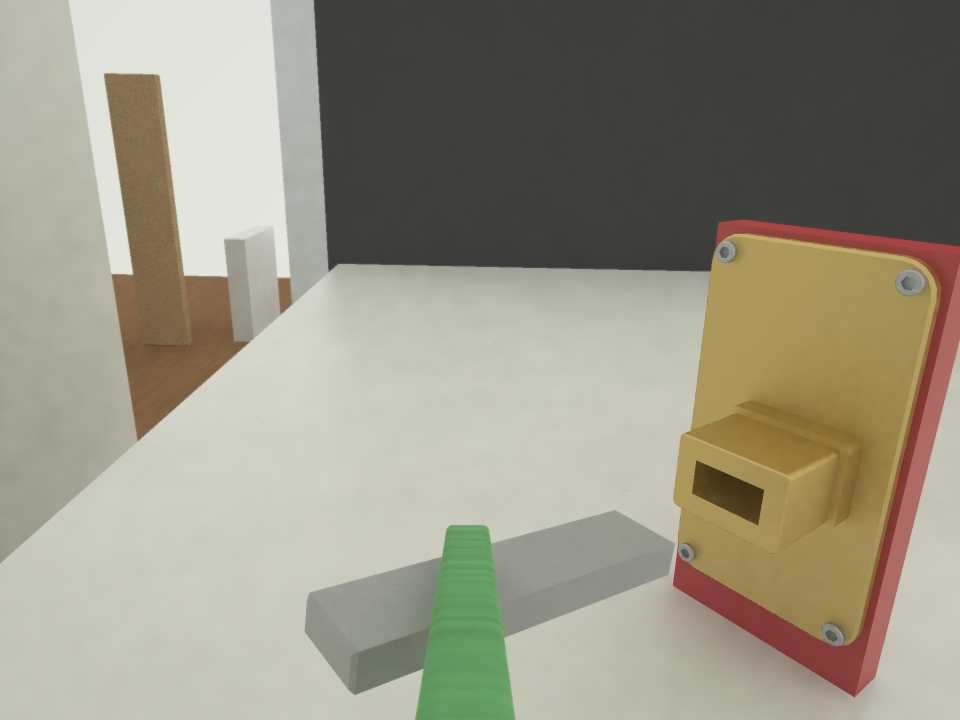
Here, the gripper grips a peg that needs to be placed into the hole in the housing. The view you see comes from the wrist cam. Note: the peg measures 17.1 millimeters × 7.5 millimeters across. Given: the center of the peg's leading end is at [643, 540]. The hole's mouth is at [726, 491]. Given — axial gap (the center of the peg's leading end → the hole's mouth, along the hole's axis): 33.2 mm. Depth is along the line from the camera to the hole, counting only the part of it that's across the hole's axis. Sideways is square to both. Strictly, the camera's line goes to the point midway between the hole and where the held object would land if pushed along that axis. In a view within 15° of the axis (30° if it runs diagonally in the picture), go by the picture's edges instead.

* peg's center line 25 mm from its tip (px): [564, 566]
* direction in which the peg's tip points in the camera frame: [0.78, -0.05, 0.62]
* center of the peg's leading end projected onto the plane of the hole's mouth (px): [728, 496]
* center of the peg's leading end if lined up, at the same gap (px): [640, 534]
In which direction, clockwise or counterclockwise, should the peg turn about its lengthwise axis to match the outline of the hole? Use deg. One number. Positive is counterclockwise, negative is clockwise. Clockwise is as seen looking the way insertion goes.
0
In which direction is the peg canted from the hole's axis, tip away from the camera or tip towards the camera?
away
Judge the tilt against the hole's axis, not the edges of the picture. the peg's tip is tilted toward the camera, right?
no
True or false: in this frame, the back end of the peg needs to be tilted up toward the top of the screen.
False
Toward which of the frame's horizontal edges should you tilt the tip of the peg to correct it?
Toward the top edge
